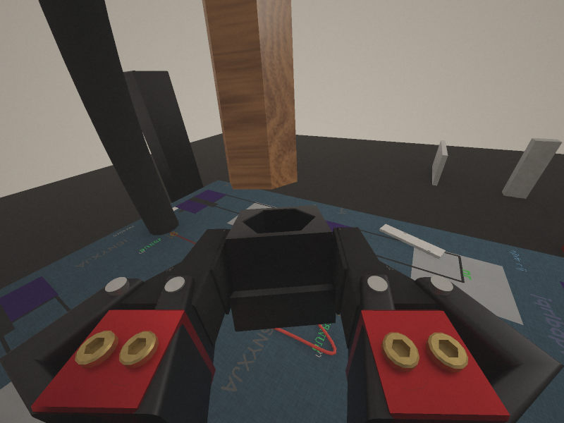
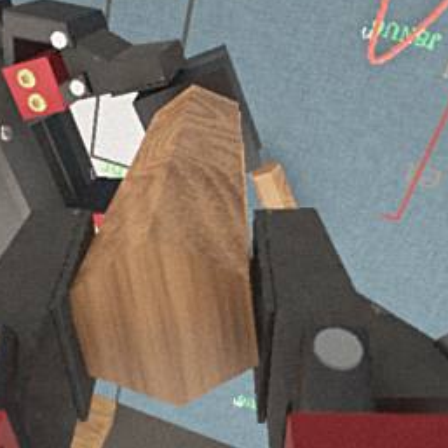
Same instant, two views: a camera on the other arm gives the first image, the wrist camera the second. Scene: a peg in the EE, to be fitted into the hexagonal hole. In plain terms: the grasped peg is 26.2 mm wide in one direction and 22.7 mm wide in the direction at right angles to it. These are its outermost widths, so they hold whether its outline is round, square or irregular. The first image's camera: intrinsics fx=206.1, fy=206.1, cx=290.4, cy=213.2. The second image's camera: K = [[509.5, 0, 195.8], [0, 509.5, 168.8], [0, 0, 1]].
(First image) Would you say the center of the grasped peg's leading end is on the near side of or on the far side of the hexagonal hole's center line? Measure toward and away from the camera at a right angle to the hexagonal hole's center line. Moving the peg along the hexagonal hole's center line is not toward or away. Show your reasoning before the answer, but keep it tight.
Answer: The first image: tip at (262, 181), hexagonal hole at (279, 218)
The second image: tip at (199, 130), hexagonal hole at (198, 136)
Let g be the gap along the axis, d the offset away from the first image's camera, and s the offset to the right in the first image
s ≈ -5.0 mm
In the first image it looks 14.2 mm out along the axis: 0.94 g + 0.35 d + 0.01 s = 14.2
In the second image it looks 0.4 mm across the axis (right is positive): 0.87 d + 0.49 s = 0.4
Solving: g = 13.9 mm, d = 3.3 mm
=> Far side

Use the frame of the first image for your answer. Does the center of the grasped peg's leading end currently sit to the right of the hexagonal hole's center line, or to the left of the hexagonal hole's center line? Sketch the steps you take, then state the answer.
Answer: Tip at (262, 181), hexagonal hole at (279, 218)
Gap along the axis ≈ 14.0 mm
Pushed straight in, it lands at (265, 217)
Its miss has a component of 13.0 px left
Scale that way ≈ 2.59 px/mm
Offset = 13.0 / 2.59 = 5.0 mm
=> Left

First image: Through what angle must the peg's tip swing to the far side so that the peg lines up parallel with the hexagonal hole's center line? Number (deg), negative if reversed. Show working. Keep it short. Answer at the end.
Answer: If it were straight, the peg would be seen about 80° from end-on
It's seen about 78° from end-on
Its rear end leans 80 - 78 = 2° to the near side, so its tip points to the far side
=> -2

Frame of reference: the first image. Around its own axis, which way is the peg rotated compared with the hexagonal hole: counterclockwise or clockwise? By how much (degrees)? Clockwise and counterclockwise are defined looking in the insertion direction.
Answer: 14° clockwise
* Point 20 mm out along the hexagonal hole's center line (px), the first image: (275, 165)
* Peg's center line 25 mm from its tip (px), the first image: (255, 106)
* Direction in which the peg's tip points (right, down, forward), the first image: [0.05, 0.93, 0.36]
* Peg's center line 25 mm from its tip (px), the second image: (194, 164)
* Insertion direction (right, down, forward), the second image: [0.03, -0.36, 0.93]
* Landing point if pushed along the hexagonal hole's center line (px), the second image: (201, 117)

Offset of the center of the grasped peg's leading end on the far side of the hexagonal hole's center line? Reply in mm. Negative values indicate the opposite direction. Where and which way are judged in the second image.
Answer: -6.0

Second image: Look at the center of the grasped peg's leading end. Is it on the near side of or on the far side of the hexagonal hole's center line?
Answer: Near side
